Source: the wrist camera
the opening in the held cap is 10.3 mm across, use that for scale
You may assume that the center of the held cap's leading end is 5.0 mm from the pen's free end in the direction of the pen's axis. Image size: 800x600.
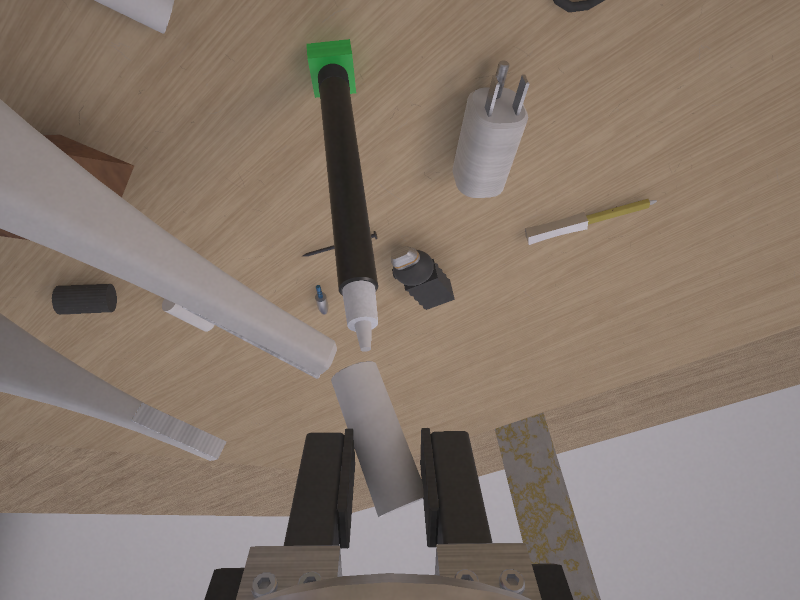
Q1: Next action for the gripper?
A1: Tilt the held cap's tail end 14° left and 6° toward the camera, pivoting on its leading end. Move the held cap 4.1 mm right and 2.9 mm toward the camera. Then guide it straight on.
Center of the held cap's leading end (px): (353, 371)
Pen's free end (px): (365, 349)
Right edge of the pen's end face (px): (371, 348)
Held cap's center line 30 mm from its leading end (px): (393, 478)
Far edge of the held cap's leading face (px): (354, 378)
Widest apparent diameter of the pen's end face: 11 px
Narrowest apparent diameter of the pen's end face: 5 px
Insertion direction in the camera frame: [-0.14, -0.85, 0.52]
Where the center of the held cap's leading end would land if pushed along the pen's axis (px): (351, 355)
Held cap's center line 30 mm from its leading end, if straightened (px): (365, 484)
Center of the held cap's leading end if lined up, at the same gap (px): (367, 365)
